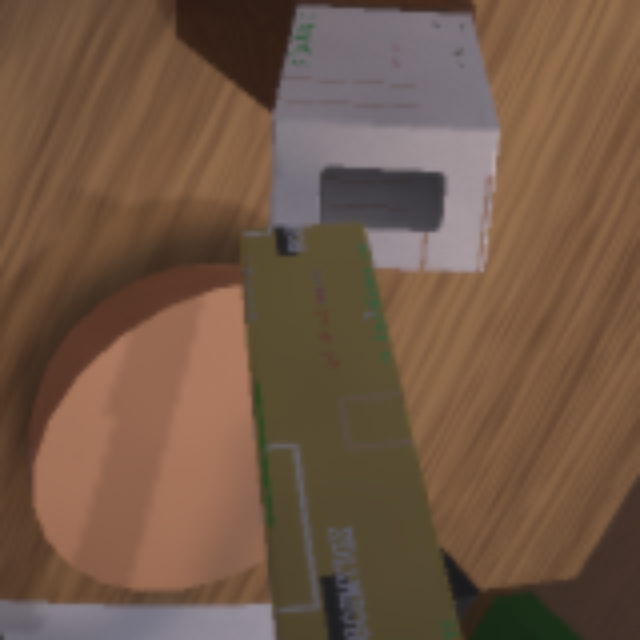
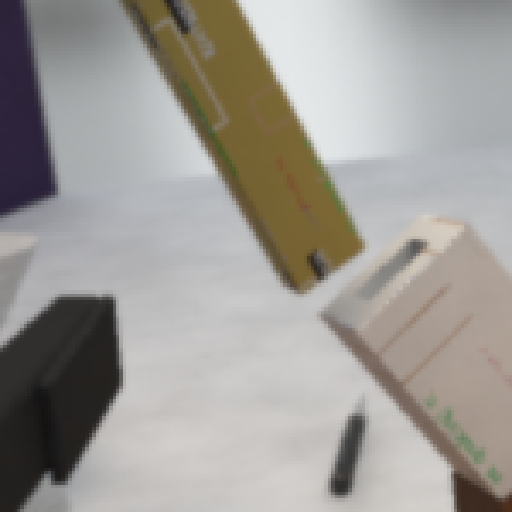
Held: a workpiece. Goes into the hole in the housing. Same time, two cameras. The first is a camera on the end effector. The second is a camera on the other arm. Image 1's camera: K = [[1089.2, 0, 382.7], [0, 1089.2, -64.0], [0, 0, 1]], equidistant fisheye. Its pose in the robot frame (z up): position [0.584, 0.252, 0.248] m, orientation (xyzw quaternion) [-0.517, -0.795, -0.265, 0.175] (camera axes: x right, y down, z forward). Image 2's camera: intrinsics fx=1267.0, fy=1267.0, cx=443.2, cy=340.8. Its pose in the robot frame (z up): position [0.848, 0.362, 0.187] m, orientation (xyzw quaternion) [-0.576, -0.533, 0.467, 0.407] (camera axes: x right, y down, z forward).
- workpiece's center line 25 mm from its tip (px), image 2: (261, 150)
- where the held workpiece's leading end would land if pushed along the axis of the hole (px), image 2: (358, 306)
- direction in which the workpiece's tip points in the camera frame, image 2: [0.39, 0.77, 0.51]
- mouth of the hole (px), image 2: (390, 269)
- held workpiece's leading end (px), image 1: (302, 248)
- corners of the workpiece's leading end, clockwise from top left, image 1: (238, 227), (365, 220), (363, 269), (241, 276)

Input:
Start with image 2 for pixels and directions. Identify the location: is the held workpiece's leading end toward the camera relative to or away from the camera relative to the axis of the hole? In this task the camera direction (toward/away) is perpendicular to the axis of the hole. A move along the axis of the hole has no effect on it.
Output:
toward

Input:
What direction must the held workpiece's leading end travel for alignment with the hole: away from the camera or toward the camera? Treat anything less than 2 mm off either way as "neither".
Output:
away
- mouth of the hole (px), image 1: (381, 199)
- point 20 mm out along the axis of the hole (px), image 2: (324, 189)
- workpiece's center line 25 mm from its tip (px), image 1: (325, 401)
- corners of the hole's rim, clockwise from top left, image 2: (351, 295), (411, 237), (430, 242), (368, 302)

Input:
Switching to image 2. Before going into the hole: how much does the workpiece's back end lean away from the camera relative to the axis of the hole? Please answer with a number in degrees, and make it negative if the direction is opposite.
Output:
-8

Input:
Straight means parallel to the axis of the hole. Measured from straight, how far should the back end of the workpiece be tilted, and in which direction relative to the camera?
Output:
8°, away from the camera
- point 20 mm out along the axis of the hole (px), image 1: (382, 282)
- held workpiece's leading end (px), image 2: (325, 267)
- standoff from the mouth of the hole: 0.98 cm
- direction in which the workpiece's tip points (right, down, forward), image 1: [-0.15, -0.41, 0.90]
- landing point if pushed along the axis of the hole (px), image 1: (307, 210)

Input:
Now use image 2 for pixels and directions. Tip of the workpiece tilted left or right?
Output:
Left

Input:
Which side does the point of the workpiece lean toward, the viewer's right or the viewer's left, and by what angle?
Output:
The viewer's left, 11°

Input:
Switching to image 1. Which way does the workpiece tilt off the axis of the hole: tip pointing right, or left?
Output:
left

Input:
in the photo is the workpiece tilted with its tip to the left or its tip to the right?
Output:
left
